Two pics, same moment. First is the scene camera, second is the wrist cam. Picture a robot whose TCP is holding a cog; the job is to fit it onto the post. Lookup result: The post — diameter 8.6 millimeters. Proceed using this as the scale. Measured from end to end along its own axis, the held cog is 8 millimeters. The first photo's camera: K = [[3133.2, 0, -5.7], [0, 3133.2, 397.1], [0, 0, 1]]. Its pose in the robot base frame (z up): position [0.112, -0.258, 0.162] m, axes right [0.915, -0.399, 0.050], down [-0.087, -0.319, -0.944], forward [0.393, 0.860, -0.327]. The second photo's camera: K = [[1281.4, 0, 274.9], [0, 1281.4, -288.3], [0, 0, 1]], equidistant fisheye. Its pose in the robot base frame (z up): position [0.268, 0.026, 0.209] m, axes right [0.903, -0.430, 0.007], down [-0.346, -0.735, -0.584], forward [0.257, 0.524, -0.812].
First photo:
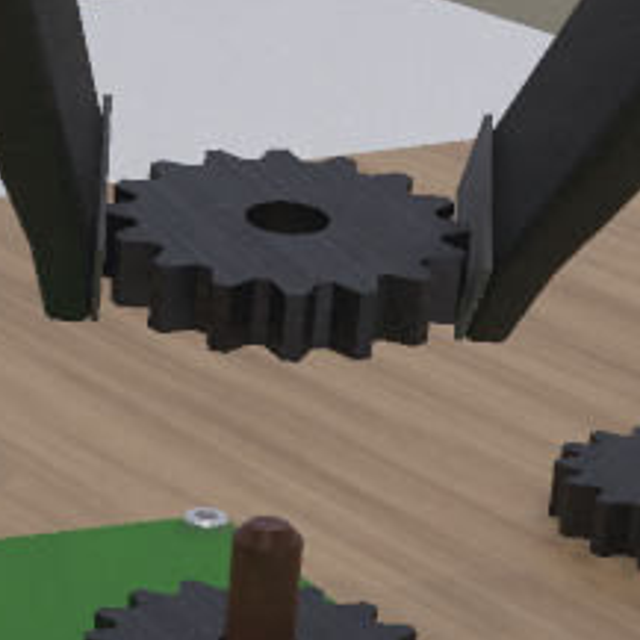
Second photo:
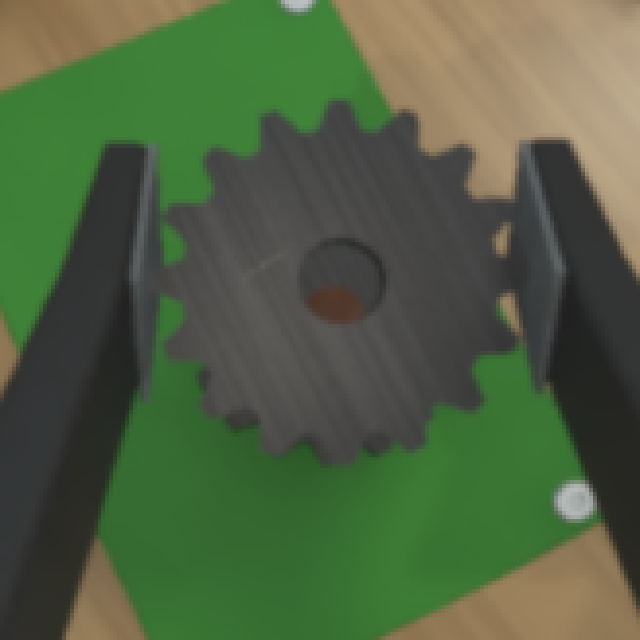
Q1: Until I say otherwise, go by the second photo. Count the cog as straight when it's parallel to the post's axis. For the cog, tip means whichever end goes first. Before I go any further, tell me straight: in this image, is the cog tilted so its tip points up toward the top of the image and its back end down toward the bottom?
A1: Yes
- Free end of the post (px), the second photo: (333, 313)
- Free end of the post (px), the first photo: (269, 523)
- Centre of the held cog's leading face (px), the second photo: (337, 284)
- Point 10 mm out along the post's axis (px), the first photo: (275, 445)
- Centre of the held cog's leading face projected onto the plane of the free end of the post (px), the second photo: (326, 321)
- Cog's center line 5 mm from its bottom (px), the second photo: (340, 282)
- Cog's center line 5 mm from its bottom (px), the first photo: (285, 243)
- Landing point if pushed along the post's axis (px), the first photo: (260, 526)
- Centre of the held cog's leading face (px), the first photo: (281, 282)
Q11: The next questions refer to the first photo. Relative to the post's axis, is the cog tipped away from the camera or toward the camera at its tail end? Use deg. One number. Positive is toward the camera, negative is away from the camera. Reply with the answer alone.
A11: 8
